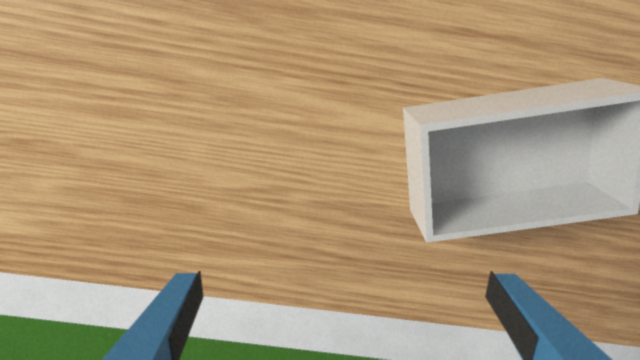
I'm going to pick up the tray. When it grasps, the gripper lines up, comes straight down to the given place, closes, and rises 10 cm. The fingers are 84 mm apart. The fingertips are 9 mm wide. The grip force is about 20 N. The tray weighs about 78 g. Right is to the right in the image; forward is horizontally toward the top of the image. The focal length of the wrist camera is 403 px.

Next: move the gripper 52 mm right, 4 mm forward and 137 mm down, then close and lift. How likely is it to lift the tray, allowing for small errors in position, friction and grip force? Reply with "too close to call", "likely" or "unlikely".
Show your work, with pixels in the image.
Open fingertips: [345, 138] and [482, 139]
Their height above the table: 15 mm
Way in: clear.
The fingers overlap it by 29 mm from their tips.
Width at the pads: 4 mm
Once gripped, the pads press on it head-on.
Weight: about 78 g
Center of mass: [512, 156], 62 mm horizontally from the middle of where it's gripped
The pads can hold that.
Answer: likely

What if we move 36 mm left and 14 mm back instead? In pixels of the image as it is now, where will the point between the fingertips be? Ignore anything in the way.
[226, 322]

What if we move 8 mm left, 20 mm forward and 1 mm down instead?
[320, 221]

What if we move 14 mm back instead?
[345, 320]

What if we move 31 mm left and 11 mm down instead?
[246, 263]
